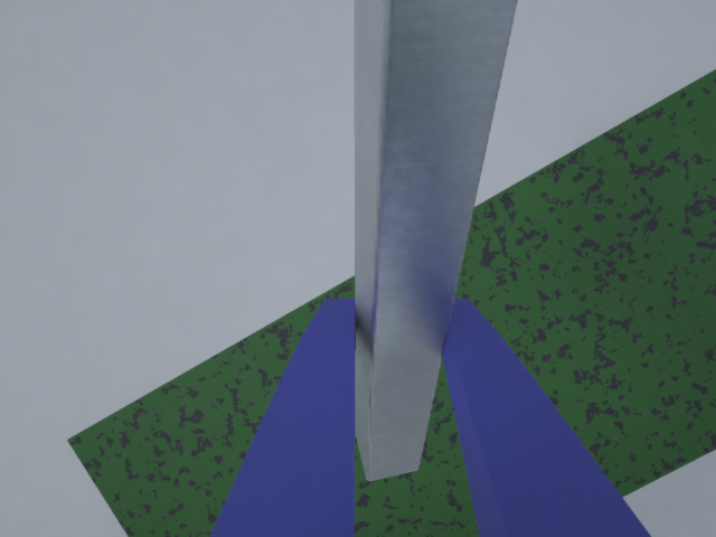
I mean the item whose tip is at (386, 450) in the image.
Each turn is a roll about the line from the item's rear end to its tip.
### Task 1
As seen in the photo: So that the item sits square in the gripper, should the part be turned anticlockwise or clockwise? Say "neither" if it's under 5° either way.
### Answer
clockwise
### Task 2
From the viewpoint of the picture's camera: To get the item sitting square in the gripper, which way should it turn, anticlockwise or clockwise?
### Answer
clockwise
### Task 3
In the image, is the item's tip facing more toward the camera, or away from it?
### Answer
away
